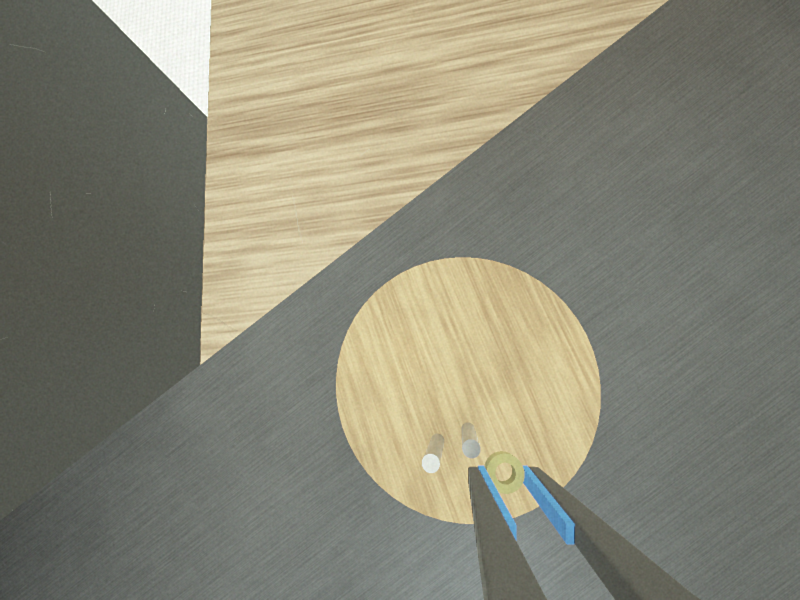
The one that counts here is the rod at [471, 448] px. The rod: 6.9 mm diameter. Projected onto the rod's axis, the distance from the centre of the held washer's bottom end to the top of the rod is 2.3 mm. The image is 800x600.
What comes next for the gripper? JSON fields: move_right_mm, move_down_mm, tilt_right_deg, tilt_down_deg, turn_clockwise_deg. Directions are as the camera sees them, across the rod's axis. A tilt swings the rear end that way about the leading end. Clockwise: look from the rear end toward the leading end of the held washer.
{"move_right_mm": -10.7, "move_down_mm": -6.7, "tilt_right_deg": -10, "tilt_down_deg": 0, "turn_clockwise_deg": 0}
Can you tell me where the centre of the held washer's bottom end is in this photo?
[502, 470]
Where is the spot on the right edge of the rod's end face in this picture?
[480, 449]
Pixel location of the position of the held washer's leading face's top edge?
[501, 450]
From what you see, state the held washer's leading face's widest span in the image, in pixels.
39 px
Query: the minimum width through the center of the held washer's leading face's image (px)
36 px
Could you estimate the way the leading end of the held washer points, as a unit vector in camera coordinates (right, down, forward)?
[0.00, 0.18, 0.98]
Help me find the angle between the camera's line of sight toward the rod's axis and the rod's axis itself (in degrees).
11 degrees
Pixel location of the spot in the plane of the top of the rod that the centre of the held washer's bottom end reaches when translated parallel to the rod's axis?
[501, 468]
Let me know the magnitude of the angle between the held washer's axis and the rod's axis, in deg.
10 degrees
